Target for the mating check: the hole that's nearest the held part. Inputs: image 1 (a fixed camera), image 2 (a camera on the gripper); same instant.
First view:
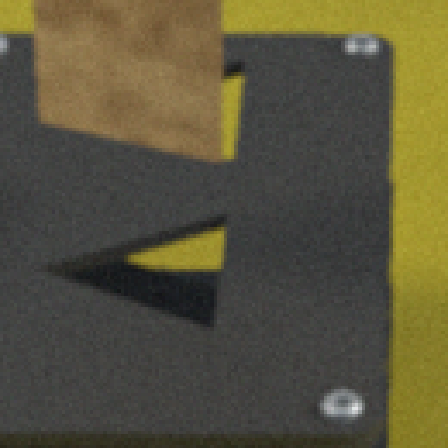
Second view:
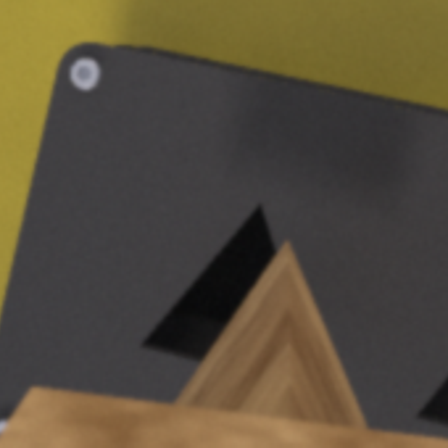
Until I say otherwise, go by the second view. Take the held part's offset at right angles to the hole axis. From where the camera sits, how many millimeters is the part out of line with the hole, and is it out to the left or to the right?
7.8 mm, to the right
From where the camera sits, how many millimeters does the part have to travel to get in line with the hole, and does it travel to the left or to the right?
7.8 mm, to the left
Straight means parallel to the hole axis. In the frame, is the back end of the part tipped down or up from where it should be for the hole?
down
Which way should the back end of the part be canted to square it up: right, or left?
It should be canted left.
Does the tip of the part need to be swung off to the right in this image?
Yes.
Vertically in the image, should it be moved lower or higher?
Higher
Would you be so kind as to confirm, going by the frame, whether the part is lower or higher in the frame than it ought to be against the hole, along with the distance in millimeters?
Lower, 2.2 mm
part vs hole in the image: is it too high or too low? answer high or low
low
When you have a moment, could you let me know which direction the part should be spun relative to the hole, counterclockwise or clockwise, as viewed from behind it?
Clockwise
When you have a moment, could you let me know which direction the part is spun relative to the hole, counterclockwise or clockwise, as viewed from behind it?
Counterclockwise
